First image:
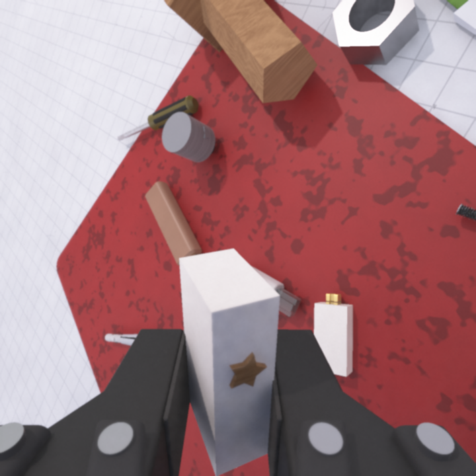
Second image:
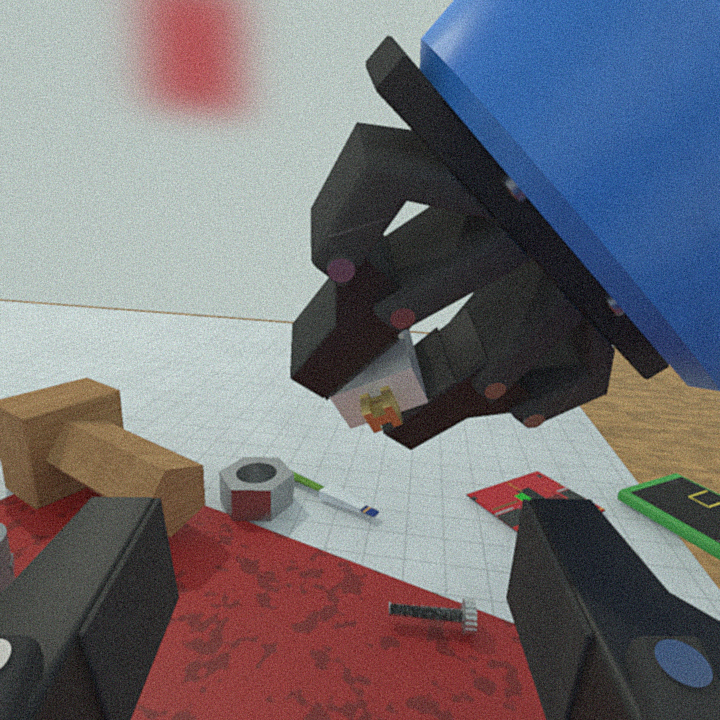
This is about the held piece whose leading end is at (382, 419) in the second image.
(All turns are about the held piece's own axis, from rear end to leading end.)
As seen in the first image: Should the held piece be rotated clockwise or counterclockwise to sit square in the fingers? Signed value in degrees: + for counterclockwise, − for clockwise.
-23
